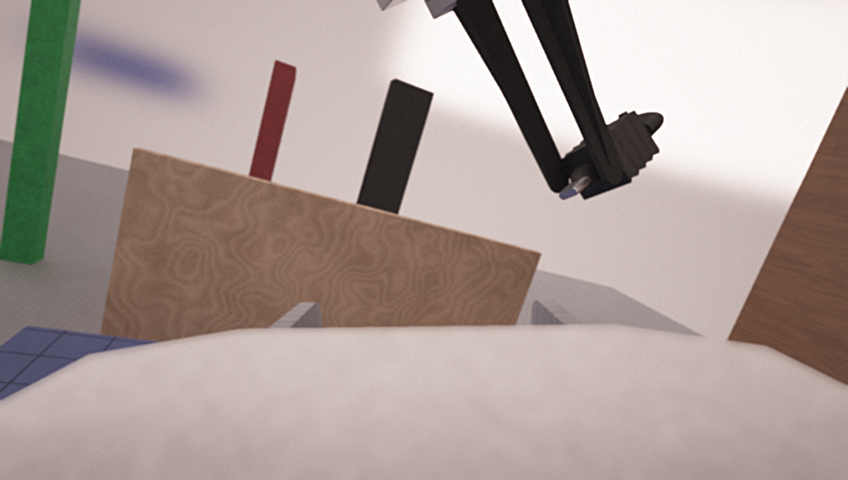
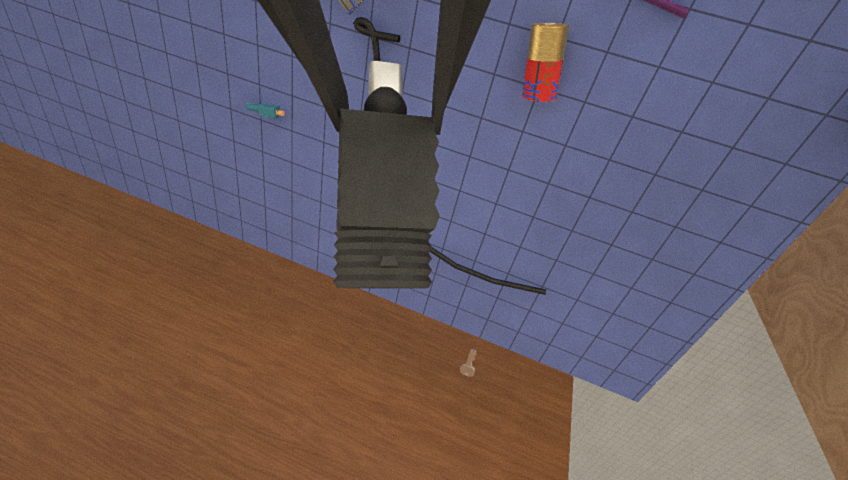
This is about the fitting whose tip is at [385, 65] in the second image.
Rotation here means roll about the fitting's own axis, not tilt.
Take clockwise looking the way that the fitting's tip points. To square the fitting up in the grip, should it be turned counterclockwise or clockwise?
Counterclockwise

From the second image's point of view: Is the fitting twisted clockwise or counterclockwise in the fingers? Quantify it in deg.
Clockwise, 11°

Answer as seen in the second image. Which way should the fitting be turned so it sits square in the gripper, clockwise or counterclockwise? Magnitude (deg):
Counterclockwise, 11°
